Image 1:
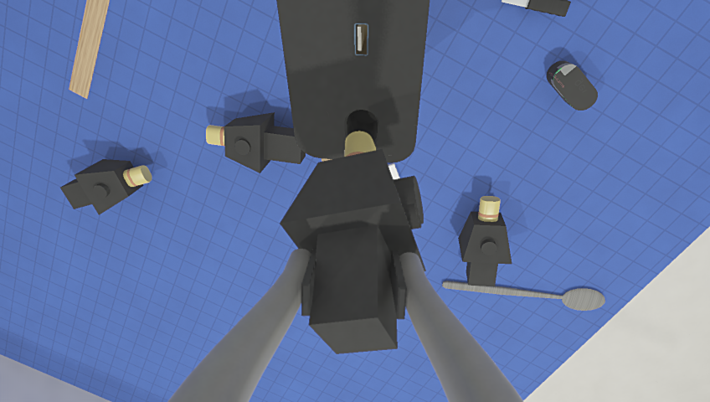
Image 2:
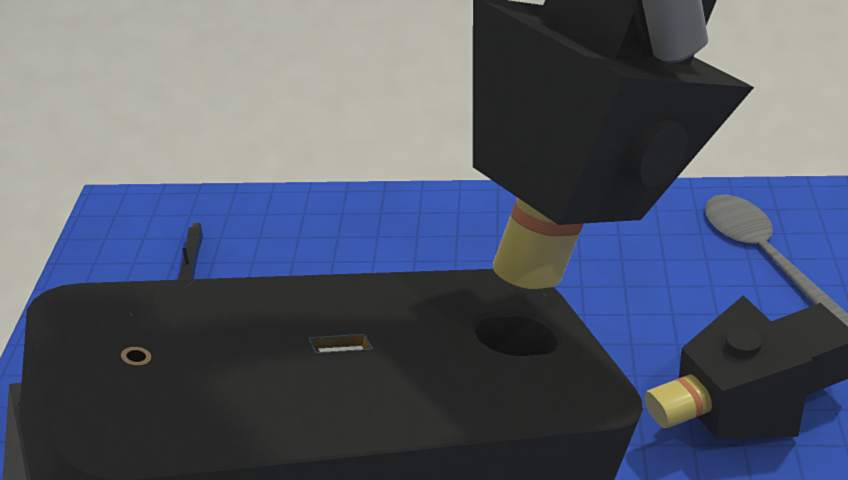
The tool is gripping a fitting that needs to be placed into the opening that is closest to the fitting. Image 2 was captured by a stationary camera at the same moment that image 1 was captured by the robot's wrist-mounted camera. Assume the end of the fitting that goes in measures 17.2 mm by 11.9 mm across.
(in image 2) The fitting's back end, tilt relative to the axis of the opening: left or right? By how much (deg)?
Right, 2.8°

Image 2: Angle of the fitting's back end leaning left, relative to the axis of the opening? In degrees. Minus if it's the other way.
-2.8

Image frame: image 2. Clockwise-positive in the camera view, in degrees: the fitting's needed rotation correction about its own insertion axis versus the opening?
16.3°

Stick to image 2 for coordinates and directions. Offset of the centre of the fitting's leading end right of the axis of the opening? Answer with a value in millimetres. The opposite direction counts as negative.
-2.1

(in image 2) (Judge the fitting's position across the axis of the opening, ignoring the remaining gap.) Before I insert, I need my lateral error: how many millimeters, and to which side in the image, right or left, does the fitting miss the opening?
2.1 mm, left

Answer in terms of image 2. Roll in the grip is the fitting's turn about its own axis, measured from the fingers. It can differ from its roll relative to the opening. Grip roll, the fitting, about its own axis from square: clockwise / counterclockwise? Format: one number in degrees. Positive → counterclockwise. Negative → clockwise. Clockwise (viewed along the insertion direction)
18.8

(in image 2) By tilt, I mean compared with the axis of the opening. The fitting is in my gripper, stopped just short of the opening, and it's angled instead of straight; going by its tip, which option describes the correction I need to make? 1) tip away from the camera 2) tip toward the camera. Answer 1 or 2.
1

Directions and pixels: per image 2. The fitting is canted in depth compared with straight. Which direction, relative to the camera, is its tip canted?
Toward the camera
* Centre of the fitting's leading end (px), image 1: x=360, y=145
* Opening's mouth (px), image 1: x=361, y=129
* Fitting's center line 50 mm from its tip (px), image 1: x=358, y=240
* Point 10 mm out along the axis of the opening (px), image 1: x=359, y=141
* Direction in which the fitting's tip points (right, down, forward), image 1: [0.03, -0.77, 0.63]
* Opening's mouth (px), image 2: x=517, y=332
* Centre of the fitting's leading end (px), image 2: x=526, y=275
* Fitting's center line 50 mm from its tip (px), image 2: x=608, y=59
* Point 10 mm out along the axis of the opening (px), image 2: x=529, y=296
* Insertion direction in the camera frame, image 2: [-0.22, 0.84, 0.50]
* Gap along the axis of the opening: 14.8 mm
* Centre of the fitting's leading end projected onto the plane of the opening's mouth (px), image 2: x=508, y=329
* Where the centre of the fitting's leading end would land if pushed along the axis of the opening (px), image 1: x=364, y=126

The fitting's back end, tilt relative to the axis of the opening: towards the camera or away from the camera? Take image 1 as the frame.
Away

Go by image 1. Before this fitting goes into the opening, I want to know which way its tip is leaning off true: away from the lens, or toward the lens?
Toward the lens
